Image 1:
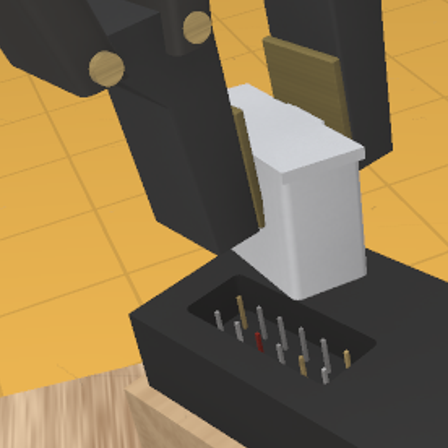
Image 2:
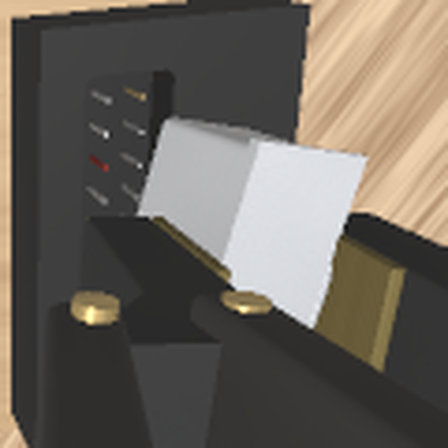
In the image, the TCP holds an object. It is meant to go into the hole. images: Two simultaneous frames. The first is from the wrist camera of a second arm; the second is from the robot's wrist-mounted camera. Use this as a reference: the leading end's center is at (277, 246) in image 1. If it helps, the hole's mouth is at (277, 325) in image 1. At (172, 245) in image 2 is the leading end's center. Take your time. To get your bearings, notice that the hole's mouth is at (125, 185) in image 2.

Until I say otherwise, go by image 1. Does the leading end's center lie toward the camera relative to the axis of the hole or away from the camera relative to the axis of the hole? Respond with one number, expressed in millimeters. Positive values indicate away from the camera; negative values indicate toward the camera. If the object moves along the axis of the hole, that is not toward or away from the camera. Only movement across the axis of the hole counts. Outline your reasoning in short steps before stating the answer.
Image 1: leading end at (277, 246), hole at (277, 325)
Image 2: leading end at (172, 245), hole at (125, 185)
Let g be the gap along the axis, d the offset away from image 1's camera, and s the offset to the right in image 1
s ≈ 2.7 mm
In image 1 it looks 13.9 mm out along the axis: 0.8 g + 0.6 d = 13.9
In image 2 it looks 2.9 mm across the axis (down is positive): -1.0 d - 0.06 s = 2.9
Solving: g = 19.7 mm, d = -3.1 mm
Final answer: -3.1
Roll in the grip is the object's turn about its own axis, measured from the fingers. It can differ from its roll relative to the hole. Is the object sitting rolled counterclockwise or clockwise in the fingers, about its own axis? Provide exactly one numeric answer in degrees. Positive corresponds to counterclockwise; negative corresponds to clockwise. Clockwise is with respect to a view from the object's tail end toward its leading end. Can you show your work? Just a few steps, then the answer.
Across its leading end, its midline runs from (241, 258) to (312, 233)
Square in the fingers, that would run from (245, 261) to (307, 231)
So it's rolled about 10° clockwise
Final answer: -10
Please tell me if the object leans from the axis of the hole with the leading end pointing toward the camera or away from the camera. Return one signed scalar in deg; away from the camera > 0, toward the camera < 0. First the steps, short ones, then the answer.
Leading end at (277, 246)
20 mm back along its center line: (265, 143)
If it were straight, that would be at (258, 148)
The difference has a component of 5.0 px away from the camera
At about 2.74 px/mm, that's 5.0 / 2.74 = 1.8 mm
Its tail end leans asin(1.8 / 20) = 5° that way, so its leading end points toward the camera
Final answer: -5
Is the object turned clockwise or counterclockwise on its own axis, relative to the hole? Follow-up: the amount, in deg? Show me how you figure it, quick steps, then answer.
Across its leading end, its midline runs from (241, 258) to (312, 233)
Matched to the hole, that would run from (247, 262) to (305, 230)
So it's rolled about 14° clockwise
Final answer: clockwise, 14°
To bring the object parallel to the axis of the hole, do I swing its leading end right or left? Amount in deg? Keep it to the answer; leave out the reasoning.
right, 4°
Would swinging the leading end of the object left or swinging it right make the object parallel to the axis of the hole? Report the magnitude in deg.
right, 4°
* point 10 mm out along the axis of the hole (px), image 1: (269, 283)
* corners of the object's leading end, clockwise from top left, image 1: (195, 220), (262, 198), (370, 275), (295, 303)
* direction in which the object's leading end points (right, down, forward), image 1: [0.09, 0.88, 0.46]
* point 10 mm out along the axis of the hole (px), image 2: (147, 202)
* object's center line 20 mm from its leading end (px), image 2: (248, 289)
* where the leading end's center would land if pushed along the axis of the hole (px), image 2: (125, 207)
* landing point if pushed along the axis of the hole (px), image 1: (293, 331)
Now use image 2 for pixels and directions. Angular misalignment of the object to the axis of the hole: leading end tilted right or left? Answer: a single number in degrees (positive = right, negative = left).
-6
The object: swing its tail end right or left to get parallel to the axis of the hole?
left
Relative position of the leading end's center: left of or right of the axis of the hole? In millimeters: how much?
right, 0.6 mm
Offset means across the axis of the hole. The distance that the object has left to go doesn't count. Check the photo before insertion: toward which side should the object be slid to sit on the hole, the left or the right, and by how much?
The left, 0.6 mm
